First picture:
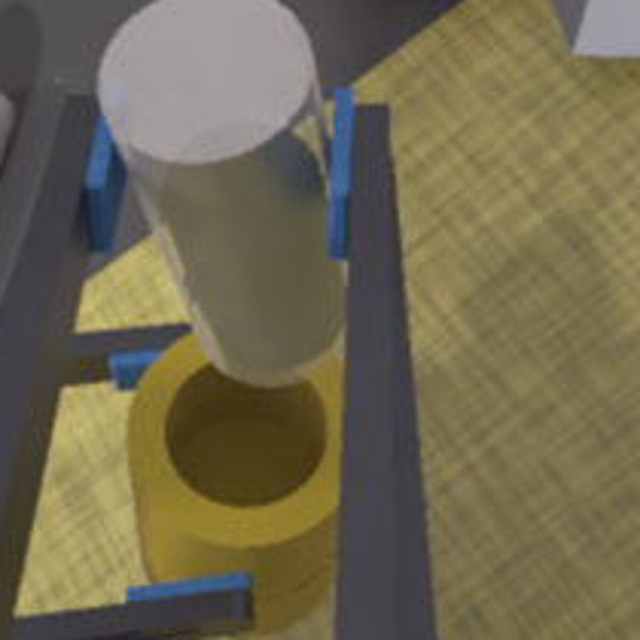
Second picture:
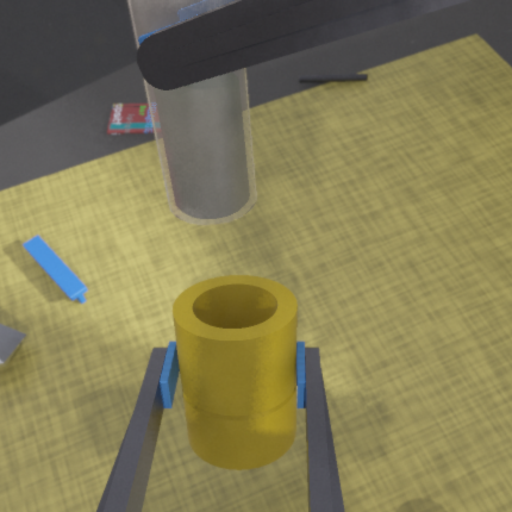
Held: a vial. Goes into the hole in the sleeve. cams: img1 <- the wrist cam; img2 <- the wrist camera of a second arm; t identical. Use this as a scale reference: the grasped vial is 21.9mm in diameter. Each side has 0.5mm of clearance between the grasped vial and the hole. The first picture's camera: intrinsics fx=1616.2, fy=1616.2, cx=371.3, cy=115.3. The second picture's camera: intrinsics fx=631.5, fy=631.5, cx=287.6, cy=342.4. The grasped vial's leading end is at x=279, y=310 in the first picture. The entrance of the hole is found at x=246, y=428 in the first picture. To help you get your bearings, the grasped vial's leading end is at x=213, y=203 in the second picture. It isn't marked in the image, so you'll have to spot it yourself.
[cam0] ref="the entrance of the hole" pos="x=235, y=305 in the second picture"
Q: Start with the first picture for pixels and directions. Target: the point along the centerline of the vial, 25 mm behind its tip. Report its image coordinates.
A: x=248, y=211
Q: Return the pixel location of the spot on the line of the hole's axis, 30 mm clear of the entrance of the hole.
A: x=250, y=336
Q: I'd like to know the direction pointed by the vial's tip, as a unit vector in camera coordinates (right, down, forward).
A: [0.09, 0.56, 0.83]
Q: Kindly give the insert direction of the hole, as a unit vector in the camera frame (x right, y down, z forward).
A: [-0.08, 0.55, 0.83]
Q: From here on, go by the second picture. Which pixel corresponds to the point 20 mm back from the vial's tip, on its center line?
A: x=202, y=127
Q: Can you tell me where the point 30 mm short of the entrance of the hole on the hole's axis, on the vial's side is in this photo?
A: x=229, y=199
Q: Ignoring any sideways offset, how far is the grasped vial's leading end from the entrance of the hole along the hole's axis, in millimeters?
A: 27.3 mm
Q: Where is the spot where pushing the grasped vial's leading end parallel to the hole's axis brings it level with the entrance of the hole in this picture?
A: x=220, y=297
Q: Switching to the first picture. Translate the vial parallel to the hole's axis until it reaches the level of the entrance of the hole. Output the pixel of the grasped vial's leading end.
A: x=272, y=396
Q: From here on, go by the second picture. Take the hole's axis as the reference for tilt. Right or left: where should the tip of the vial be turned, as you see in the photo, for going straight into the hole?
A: left
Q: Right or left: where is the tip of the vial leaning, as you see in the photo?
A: right
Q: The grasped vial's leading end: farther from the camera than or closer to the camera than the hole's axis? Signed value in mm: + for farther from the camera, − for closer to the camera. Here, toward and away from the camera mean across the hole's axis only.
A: 4.7
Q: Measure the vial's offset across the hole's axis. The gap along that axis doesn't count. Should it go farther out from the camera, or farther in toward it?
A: Farther in toward the camera, 4.7 mm.
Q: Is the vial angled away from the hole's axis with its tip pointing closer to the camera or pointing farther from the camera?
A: Farther
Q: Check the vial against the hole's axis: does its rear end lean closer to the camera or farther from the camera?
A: Closer
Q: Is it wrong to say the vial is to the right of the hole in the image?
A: Yes
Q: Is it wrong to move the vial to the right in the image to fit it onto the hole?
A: No
